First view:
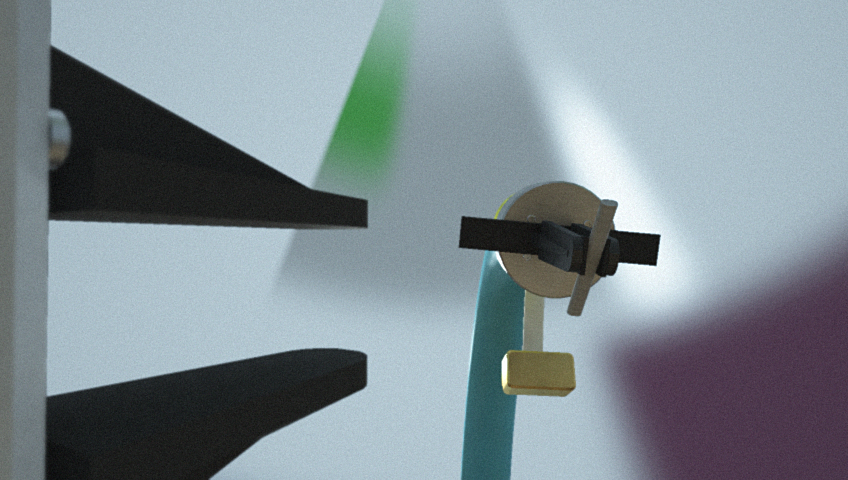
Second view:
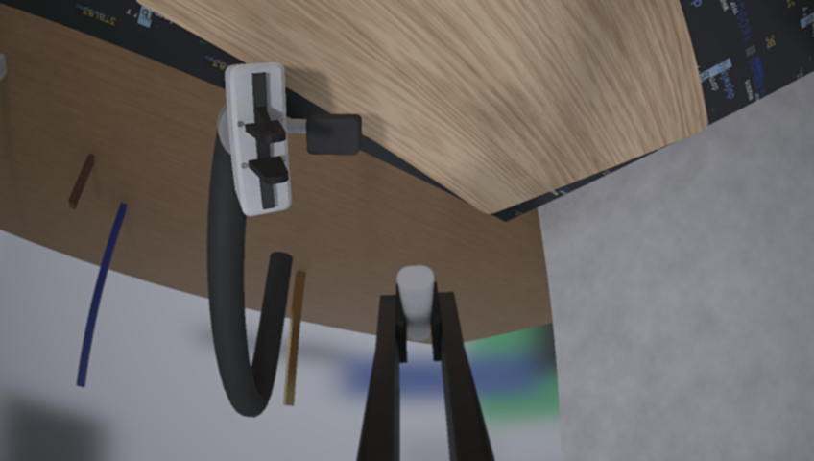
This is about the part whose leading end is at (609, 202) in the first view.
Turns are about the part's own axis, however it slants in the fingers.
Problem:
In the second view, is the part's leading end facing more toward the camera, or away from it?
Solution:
away
